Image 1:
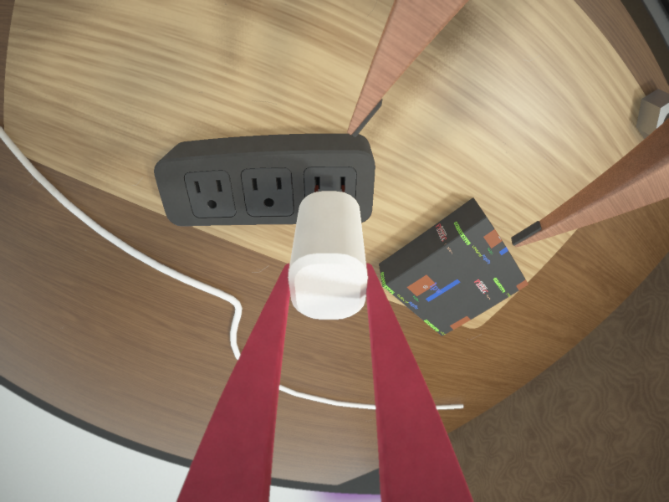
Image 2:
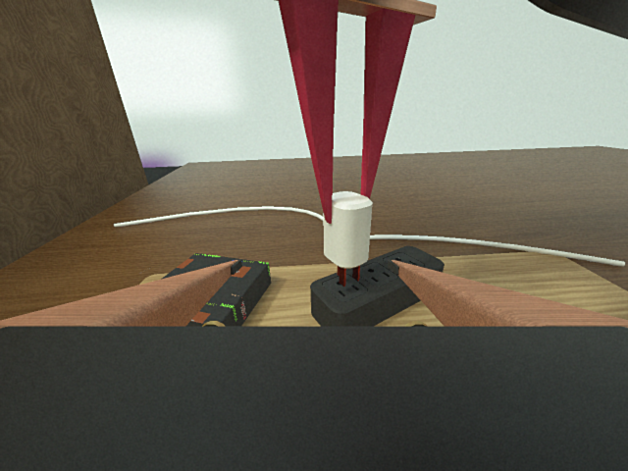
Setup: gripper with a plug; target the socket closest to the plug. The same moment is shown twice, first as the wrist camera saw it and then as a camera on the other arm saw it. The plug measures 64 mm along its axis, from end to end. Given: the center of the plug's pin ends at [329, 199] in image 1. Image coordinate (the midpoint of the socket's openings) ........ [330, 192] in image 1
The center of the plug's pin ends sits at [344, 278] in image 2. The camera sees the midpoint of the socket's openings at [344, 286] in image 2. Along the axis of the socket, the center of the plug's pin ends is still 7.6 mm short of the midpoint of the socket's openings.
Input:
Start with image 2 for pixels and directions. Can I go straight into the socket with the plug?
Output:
Yes. It's lined up and straight, so guide it straight in.
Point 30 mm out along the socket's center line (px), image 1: [329, 224]
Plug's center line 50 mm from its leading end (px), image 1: [328, 267]
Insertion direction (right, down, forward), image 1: [0.00, -0.62, 0.79]
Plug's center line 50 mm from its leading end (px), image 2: [346, 217]
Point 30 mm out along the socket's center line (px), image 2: [345, 252]
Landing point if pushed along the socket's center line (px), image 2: [344, 286]
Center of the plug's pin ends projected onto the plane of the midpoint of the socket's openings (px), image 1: [330, 192]
